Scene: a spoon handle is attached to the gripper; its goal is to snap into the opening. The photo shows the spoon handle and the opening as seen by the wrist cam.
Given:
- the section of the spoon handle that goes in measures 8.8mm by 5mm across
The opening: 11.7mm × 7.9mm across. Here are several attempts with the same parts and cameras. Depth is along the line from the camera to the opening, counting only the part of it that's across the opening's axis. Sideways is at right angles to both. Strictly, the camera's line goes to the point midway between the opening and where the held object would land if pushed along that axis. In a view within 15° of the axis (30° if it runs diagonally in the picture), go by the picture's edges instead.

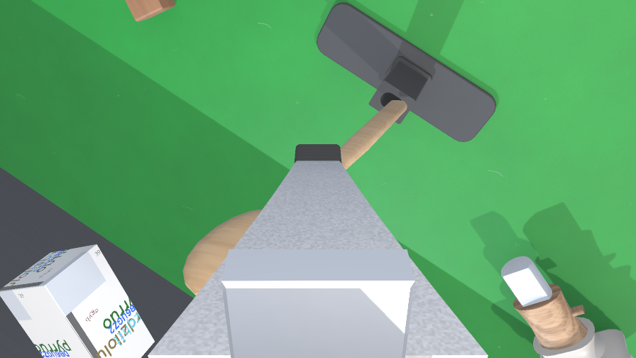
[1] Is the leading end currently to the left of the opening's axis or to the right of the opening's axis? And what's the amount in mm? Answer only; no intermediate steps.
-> Right, 5 mm

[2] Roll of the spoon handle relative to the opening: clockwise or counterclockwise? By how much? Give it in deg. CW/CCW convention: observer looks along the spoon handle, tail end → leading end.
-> Counterclockwise, 27.1°

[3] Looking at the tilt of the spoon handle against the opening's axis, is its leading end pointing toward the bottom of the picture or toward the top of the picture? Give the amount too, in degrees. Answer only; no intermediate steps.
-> Down, 2.6°

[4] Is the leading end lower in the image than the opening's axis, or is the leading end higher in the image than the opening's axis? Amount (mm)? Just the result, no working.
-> Higher, 1 mm

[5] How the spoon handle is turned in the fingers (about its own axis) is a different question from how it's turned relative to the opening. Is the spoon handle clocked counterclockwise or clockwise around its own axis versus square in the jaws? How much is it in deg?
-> Counterclockwise, 0.3°

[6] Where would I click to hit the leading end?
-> (400, 103)

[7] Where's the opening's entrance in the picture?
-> (391, 102)

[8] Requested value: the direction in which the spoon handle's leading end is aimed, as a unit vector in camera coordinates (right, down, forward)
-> [0.41, -0.39, 0.82]

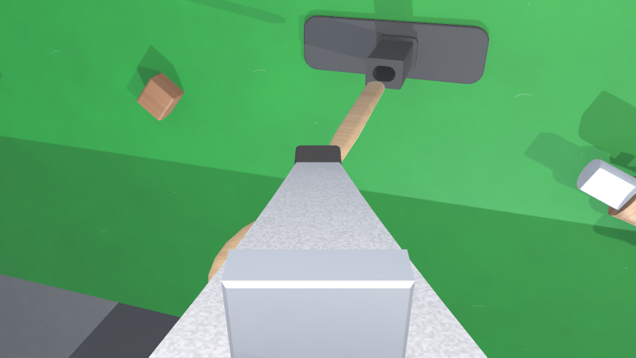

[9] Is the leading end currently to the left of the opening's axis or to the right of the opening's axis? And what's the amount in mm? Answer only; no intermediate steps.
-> 0 mm

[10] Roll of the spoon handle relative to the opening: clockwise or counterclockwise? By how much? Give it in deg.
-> 0.0°

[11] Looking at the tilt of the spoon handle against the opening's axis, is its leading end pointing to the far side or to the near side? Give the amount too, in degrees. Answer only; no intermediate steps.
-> 0.0°

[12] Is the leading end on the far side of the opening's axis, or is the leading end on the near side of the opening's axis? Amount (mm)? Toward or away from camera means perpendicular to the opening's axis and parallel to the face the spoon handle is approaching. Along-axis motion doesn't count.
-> 0 mm

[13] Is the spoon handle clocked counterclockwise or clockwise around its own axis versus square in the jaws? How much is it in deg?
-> 0.0°

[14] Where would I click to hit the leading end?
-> (377, 84)

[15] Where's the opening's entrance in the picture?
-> (383, 73)

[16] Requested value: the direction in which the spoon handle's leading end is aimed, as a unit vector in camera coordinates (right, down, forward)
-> [0.29, -0.48, 0.83]

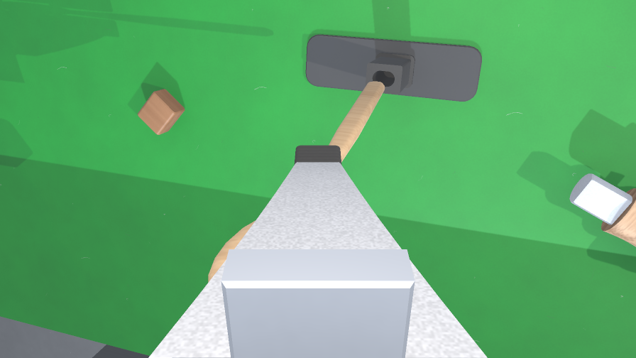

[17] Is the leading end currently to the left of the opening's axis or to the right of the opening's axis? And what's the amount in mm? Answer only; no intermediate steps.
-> Right, 2 mm

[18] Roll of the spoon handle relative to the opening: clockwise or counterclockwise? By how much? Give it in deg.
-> 0.0°

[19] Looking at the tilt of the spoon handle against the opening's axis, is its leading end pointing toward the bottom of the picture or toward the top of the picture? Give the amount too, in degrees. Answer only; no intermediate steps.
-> Up, 10.6°

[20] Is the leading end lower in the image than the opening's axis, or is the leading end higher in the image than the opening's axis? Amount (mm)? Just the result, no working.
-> Higher, 1 mm

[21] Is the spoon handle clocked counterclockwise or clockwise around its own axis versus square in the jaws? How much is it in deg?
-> 0.0°

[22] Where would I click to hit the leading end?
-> (377, 84)

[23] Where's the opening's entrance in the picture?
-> (383, 78)

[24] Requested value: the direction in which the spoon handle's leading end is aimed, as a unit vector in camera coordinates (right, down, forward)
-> [0.29, -0.48, 0.83]

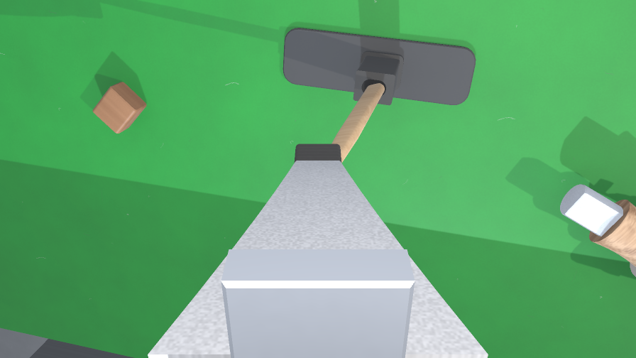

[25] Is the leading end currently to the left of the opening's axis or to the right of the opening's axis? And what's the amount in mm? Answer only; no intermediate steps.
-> Right, 1 mm

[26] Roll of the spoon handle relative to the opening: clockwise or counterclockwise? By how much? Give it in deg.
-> Counterclockwise, 20.0°

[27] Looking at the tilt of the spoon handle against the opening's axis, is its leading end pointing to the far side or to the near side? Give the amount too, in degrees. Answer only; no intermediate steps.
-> Near side, 6.5°

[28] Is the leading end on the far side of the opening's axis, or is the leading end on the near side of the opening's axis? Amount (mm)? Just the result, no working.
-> Near side, 1 mm

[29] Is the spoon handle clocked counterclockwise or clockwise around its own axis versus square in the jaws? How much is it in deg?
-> Counterclockwise, 16.7°

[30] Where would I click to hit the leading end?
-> (377, 86)

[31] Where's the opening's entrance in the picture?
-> (373, 88)

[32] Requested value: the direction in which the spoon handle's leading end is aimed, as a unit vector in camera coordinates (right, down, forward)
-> [0.29, -0.48, 0.83]

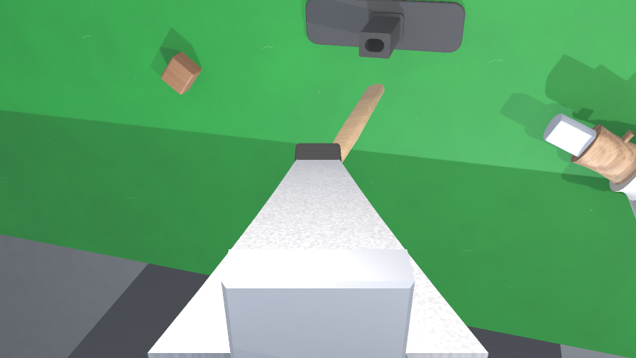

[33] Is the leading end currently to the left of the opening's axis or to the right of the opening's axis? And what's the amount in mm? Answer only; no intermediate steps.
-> Right, 12 mm

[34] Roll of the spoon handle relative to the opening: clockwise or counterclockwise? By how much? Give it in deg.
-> Counterclockwise, 19.4°

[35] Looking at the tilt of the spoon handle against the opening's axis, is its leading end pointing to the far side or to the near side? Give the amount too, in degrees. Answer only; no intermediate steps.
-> Far side, 2.2°

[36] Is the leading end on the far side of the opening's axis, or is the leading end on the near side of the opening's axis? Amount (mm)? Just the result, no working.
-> Near side, 8 mm

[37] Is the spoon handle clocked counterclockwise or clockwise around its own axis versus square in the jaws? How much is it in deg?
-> Counterclockwise, 20.4°

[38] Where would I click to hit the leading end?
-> (377, 87)

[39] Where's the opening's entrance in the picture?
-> (374, 45)

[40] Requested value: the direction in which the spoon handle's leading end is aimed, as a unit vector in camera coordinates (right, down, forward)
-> [0.29, -0.48, 0.83]

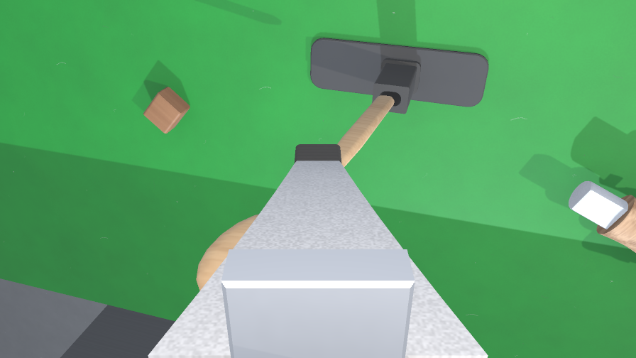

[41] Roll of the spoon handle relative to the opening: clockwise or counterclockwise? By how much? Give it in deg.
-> Counterclockwise, 1.6°

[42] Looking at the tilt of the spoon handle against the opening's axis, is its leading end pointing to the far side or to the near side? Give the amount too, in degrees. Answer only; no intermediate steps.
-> Far side, 1.7°

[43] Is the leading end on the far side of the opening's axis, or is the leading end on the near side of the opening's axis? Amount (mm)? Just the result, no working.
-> Near side, 9 mm

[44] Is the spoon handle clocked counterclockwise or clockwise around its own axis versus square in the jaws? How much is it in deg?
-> Counterclockwise, 0.1°

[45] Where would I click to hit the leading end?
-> (387, 98)

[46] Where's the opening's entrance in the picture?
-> (390, 98)

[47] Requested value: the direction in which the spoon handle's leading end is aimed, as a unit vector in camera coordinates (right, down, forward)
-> [0.35, -0.42, 0.84]
